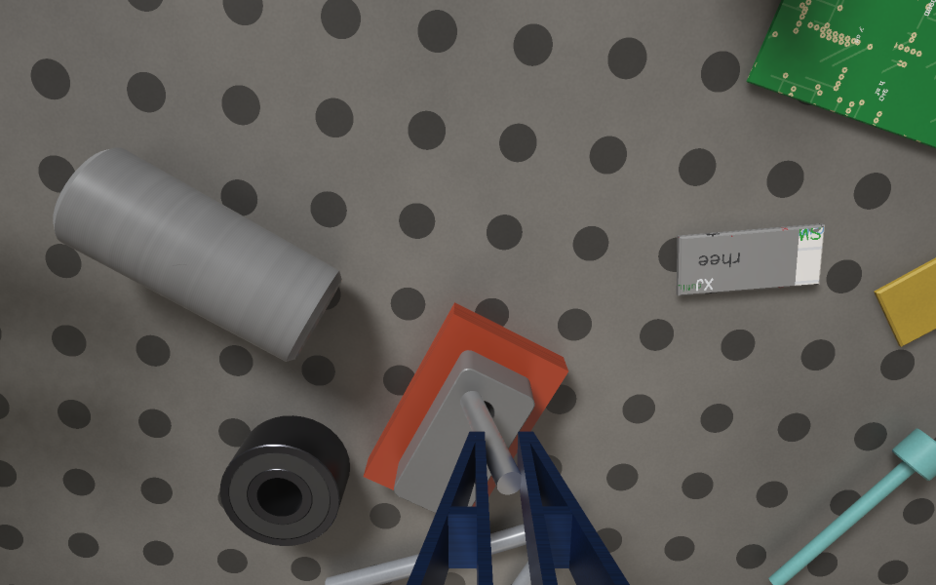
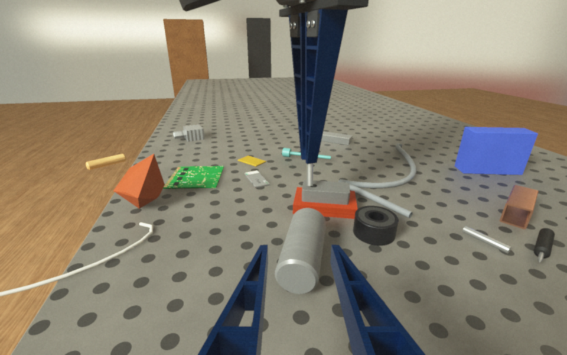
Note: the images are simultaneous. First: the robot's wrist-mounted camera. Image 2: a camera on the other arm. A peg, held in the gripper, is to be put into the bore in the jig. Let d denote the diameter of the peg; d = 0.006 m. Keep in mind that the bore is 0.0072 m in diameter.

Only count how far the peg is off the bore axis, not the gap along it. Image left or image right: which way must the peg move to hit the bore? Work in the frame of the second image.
Image right

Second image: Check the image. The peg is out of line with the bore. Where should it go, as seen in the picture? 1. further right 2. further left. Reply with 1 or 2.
1

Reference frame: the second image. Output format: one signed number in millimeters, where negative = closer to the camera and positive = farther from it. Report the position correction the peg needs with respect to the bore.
5

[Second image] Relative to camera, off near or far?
Near

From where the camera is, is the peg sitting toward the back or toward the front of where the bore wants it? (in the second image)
front

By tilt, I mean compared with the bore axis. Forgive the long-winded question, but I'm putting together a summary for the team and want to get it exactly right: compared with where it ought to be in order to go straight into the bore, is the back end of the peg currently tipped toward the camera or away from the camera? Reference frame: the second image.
Away

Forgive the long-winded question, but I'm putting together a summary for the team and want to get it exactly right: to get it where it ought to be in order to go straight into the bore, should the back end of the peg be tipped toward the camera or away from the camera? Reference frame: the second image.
Toward

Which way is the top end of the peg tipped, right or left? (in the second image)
It's tipped left.

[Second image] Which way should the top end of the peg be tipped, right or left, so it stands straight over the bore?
It should be tipped right.
